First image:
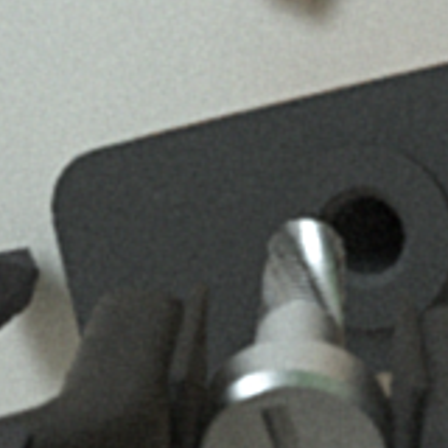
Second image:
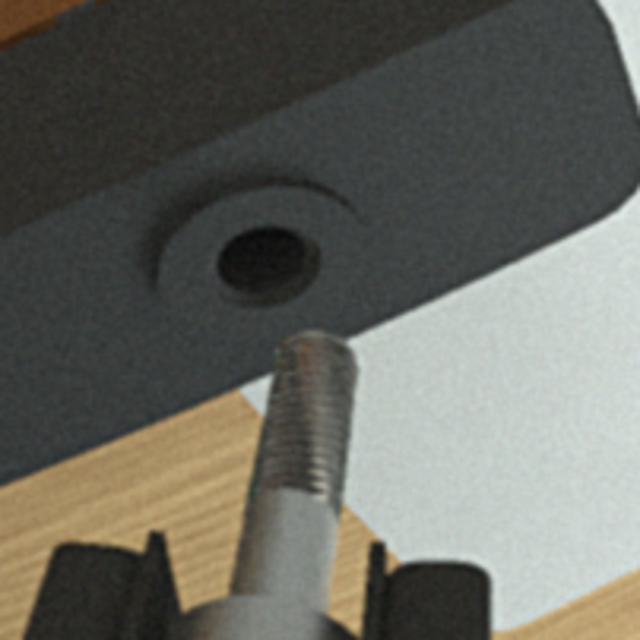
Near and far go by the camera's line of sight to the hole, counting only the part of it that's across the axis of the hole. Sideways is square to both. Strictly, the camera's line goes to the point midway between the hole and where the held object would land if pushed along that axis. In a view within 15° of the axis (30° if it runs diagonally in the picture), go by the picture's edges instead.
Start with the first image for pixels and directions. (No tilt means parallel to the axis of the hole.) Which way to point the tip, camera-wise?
Toward the camera.
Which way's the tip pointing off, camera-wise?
Away from the camera.
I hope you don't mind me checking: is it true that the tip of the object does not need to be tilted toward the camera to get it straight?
No
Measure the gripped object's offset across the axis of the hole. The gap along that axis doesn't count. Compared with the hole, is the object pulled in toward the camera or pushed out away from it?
Pushed out
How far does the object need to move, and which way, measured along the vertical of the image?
1 mm toward the bottom
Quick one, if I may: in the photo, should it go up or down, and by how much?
Down, 1 mm
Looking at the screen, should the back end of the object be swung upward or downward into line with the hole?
upward
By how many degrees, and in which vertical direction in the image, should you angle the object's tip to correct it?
19° down
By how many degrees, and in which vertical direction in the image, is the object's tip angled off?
19° up
